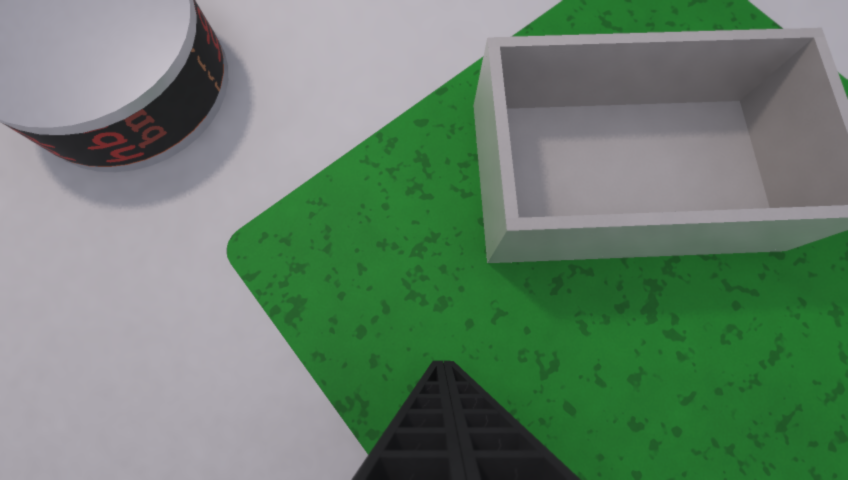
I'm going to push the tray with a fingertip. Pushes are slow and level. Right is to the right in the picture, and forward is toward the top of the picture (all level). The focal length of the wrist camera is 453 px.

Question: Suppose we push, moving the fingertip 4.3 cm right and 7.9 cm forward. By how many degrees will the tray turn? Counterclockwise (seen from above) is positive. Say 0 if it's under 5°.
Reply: -27

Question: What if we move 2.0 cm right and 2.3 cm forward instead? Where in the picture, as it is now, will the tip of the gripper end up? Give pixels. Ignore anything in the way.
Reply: (496, 303)
